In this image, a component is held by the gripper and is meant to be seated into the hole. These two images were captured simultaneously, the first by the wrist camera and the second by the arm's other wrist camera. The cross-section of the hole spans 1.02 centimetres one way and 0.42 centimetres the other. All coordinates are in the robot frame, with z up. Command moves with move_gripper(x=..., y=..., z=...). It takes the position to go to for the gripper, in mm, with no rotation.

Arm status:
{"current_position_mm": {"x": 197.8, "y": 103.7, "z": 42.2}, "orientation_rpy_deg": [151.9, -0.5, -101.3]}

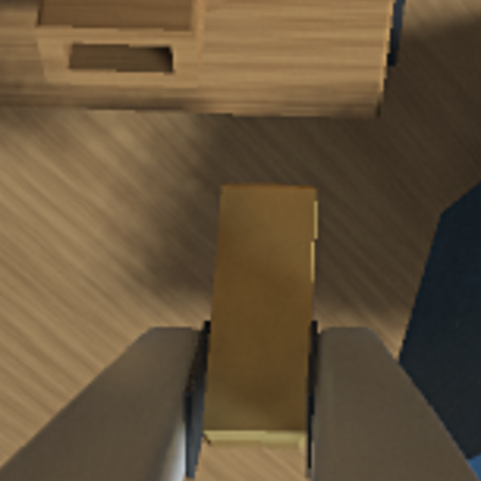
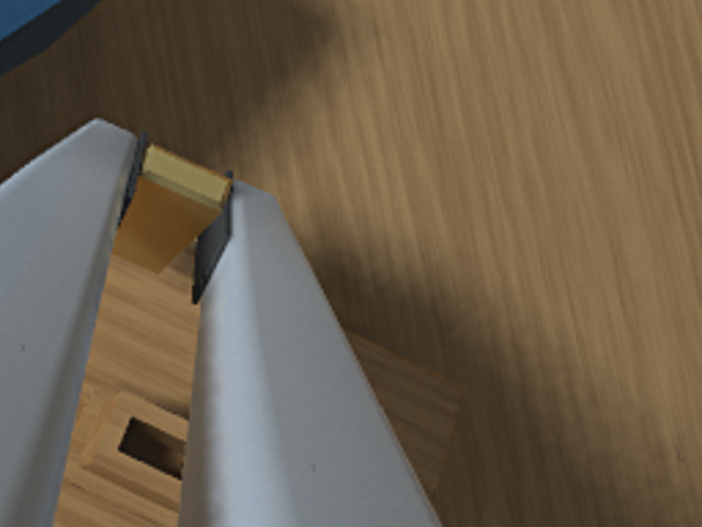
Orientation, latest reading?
[151.9, -0.5, -101.3]
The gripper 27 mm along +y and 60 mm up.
move_gripper(x=197.8, y=130.7, z=102.2)
